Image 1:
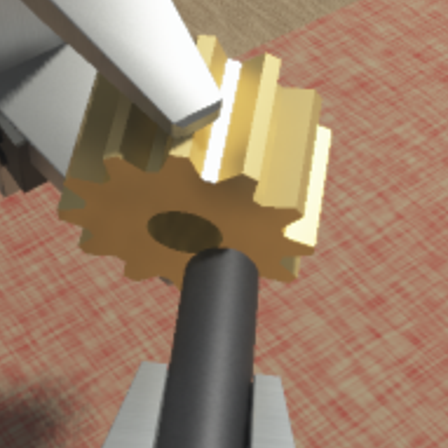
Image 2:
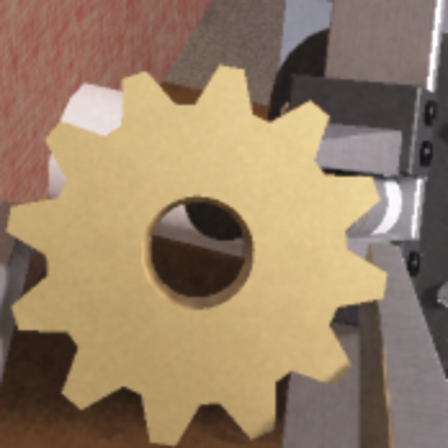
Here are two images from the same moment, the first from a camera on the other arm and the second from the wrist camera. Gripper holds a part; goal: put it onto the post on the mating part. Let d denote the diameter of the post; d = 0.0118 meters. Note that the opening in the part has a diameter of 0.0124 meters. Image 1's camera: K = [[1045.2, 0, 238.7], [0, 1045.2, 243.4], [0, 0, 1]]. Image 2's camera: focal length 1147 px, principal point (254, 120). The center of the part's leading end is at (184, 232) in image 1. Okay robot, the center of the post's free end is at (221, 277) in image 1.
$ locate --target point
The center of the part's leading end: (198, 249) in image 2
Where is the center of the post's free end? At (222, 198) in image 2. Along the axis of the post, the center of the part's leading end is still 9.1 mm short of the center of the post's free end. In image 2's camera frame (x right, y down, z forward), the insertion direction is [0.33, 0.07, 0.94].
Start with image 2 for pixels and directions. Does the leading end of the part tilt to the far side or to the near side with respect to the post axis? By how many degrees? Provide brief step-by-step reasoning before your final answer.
Leading end at (198, 249)
20 mm back along its center line: (197, 252)
If it were straight, that would be at (131, 255)
The difference has a component of 61.0 px to the near side
At about 8.11 px/mm, that's 61.0 / 8.11 = 7.5 mm
Its rear end leans asin(7.5 / 20) = 22° that way, so its leading end points to the far side
Answer: 22° to the far side
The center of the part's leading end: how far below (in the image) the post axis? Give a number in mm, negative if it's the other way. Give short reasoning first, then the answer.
Leading end at (198, 249), post at (222, 198)
Gap along the axis ≈ 9.1 mm
Pushed straight on, it lands at (223, 247)
Its miss has a component of 49.2 px toward the bottom of the picture
Scale that way ≈ 7.25 px/mm
Offset = 49.2 / 7.25 = 6.8 mm
Answer: 6.8
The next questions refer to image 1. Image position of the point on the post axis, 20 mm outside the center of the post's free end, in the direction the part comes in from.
(230, 203)
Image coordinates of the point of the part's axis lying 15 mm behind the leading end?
(201, 158)
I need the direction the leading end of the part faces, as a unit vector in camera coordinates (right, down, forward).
[-0.16, 0.84, -0.51]
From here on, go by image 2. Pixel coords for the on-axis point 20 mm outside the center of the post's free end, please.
(164, 196)
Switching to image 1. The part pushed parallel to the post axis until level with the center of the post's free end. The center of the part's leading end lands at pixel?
(178, 267)
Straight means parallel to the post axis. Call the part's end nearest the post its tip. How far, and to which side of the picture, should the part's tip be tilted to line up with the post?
3° to the right
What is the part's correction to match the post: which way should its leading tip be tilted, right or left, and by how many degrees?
Right, 3 degrees
